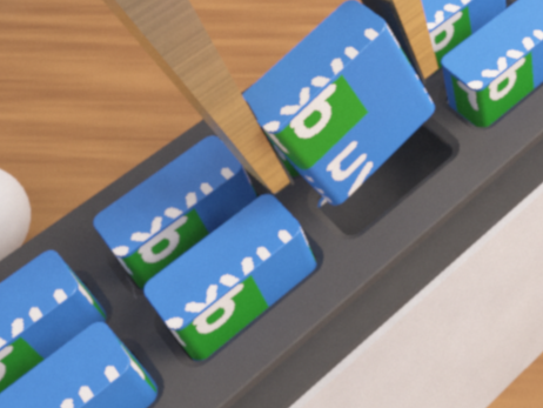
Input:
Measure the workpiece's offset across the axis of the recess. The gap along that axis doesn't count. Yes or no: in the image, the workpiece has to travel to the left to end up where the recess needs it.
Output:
No

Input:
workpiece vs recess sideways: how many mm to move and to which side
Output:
1 mm, right

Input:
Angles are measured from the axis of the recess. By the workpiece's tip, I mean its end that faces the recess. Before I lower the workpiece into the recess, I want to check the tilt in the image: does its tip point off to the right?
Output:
Yes

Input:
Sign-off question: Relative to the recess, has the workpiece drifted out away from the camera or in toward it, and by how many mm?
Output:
Out away from the camera, 2 mm

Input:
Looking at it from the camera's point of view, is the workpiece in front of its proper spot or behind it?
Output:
behind

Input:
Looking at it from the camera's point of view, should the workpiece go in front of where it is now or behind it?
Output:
front
